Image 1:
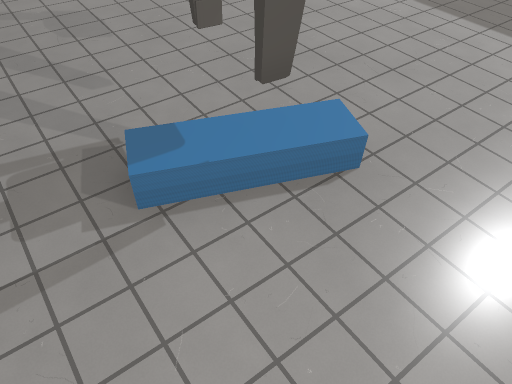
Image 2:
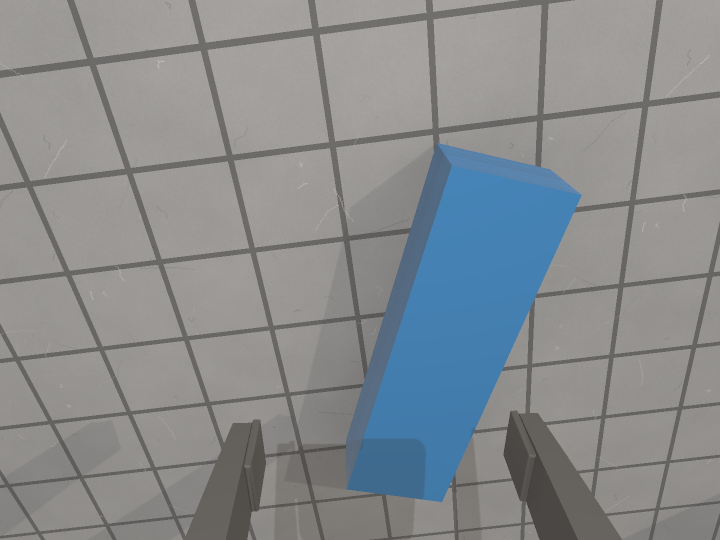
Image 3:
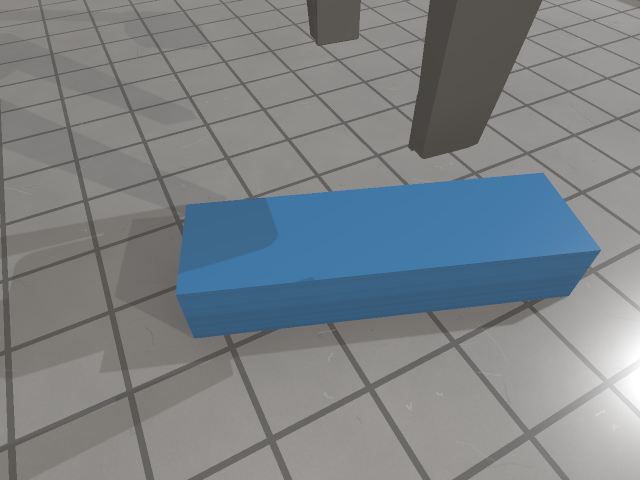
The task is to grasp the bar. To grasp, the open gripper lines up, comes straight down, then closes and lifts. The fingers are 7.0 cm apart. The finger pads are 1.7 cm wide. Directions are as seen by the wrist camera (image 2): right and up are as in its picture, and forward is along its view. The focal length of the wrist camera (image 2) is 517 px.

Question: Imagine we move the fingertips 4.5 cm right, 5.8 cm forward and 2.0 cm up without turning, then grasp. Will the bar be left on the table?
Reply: Yes.

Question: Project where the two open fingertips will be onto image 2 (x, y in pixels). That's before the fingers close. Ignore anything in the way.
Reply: (404, 342) and (578, 337)

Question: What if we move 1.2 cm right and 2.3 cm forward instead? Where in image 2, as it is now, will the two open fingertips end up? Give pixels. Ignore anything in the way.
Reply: (311, 418) and (521, 411)

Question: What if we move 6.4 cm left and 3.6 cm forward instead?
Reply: (102, 407) and (299, 401)

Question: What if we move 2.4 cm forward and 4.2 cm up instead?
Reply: (276, 291) and (485, 285)
